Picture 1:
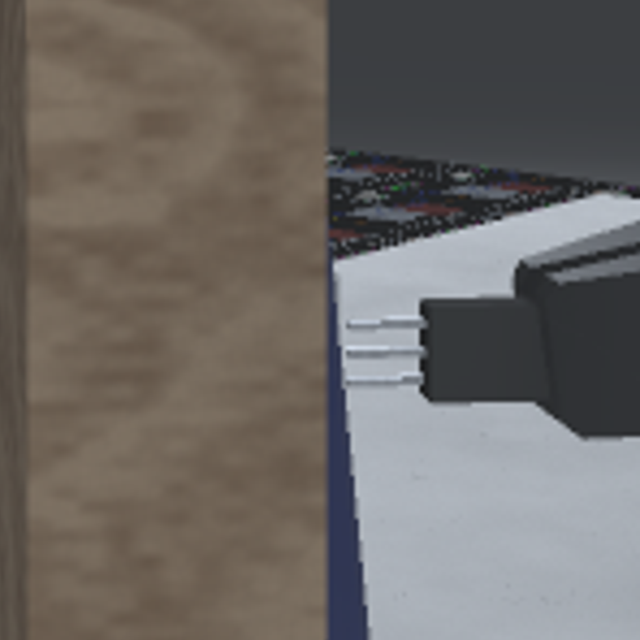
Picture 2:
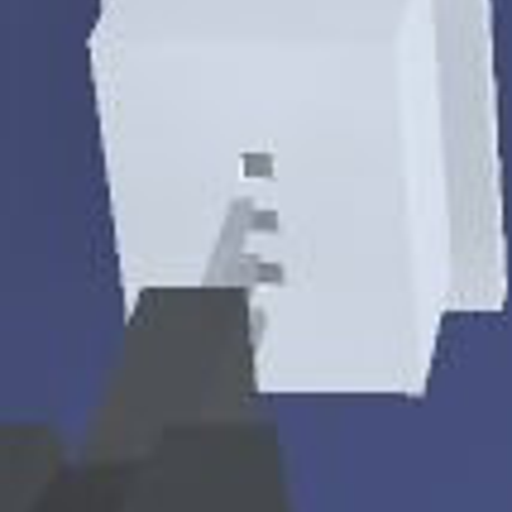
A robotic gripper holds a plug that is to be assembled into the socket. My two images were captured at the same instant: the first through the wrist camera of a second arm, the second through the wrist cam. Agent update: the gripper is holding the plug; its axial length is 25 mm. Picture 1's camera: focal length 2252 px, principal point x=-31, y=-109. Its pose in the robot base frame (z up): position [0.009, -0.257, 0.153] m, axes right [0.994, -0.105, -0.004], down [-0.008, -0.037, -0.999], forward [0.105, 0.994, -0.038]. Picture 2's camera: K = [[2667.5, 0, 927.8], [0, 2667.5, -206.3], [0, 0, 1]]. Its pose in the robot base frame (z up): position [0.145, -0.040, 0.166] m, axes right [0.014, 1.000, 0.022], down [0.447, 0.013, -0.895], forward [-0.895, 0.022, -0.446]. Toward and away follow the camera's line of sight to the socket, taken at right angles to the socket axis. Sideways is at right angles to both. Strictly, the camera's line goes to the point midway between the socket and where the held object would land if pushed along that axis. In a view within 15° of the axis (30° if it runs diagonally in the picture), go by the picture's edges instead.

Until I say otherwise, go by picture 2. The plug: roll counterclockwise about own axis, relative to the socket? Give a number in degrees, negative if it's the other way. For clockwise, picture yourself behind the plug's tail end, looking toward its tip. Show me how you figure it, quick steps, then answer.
Across its tip, its midline runs from x=239, y=261 to x=260, y=261
Matched to the socket, that would run from x=239, y=261 to x=260, y=261
So it's rolled about 0°
So: 0

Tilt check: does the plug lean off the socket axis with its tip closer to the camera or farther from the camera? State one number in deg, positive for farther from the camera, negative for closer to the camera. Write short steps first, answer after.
If it were straight, the plug would be seen about 38° from end-on
It's seen about 38° from end-on
Its tail end leans 38 - 38 = 0°
So: 0

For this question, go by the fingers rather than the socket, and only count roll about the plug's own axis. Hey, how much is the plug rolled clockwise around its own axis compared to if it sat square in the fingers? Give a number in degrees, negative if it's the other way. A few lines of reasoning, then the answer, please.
Across its tip, its midline runs from x=239, y=261 to x=260, y=261
Square in the fingers, that would run from x=239, y=261 to x=260, y=261
So it's rolled about 0°
So: 0

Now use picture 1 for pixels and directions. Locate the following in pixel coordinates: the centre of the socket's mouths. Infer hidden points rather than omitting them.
x=321, y=353

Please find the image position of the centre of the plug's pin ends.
x=347, y=353

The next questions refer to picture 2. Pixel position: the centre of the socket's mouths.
x=261, y=223

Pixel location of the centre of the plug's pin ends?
x=250, y=261

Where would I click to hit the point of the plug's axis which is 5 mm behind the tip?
x=220, y=345

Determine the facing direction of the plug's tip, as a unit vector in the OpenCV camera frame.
[-0.02, -0.45, 0.89]

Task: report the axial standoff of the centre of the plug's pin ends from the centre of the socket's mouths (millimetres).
2.3

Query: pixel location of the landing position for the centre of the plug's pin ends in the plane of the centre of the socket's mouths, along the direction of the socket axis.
x=263, y=225

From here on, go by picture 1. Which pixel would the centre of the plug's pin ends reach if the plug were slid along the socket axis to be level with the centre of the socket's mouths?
x=321, y=354
